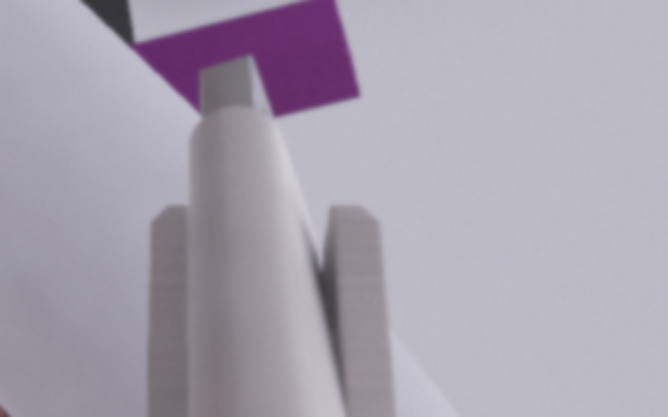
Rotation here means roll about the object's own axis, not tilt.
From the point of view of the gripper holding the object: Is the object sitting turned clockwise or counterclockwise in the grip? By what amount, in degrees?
counterclockwise, 19 degrees
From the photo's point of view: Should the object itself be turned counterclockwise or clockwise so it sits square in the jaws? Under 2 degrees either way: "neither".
clockwise
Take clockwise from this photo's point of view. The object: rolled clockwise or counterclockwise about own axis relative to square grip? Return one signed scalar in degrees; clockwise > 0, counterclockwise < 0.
-19
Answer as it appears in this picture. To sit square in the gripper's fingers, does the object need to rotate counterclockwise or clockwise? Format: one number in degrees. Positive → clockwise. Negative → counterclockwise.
19
